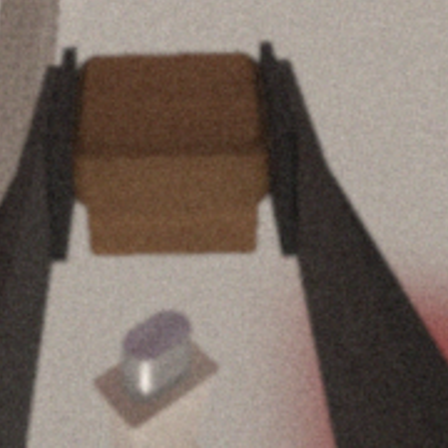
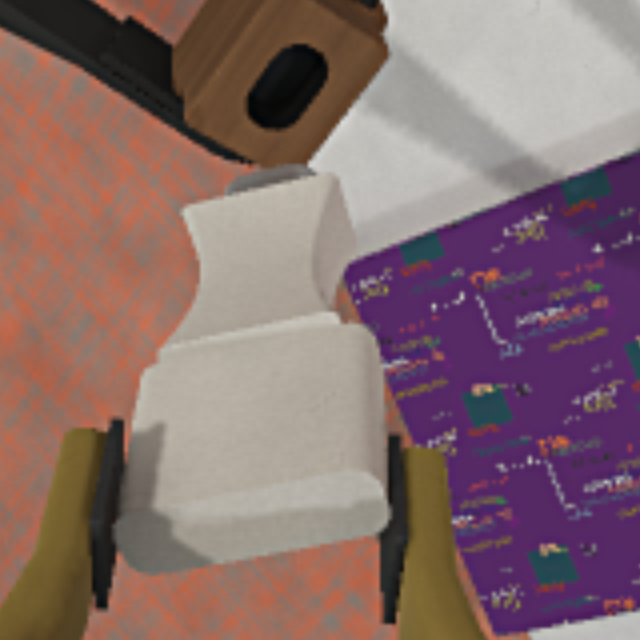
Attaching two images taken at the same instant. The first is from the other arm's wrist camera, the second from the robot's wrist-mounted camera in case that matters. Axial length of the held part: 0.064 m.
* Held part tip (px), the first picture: (157, 334)
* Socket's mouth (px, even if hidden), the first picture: (172, 206)
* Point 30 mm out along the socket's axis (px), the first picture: (176, 326)
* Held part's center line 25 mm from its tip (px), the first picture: (155, 436)
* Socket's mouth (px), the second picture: (286, 88)
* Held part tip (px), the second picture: (273, 193)
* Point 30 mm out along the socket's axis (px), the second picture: (307, 190)
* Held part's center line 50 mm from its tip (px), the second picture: (257, 431)
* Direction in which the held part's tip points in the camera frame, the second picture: [0.01, -0.60, 0.80]
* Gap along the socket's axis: 28.2 mm
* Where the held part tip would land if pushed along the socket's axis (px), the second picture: (258, 97)
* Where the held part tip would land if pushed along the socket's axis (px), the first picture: (151, 219)
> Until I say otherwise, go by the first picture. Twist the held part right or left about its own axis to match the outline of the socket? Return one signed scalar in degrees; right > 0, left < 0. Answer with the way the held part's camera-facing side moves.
-40
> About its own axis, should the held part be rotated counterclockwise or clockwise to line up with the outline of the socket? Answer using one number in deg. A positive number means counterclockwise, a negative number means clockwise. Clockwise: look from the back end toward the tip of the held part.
40
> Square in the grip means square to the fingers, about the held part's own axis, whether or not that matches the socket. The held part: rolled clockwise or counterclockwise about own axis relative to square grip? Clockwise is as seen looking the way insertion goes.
Counterclockwise
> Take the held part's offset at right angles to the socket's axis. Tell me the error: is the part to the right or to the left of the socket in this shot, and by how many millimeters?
To the left, 3.6 millimeters
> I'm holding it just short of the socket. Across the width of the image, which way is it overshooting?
To the left.
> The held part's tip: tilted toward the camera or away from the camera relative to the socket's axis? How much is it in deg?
Away, 6°
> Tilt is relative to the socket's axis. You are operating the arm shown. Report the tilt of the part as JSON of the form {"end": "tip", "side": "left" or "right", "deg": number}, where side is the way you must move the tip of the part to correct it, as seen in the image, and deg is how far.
{"end": "tip", "side": "left", "deg": 3}
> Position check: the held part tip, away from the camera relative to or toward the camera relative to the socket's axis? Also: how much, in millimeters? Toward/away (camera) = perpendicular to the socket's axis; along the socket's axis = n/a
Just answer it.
Toward, 2.7 mm
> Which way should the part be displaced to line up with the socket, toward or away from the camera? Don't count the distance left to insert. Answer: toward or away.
away
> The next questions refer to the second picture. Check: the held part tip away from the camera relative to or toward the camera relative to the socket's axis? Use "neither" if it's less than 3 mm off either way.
neither
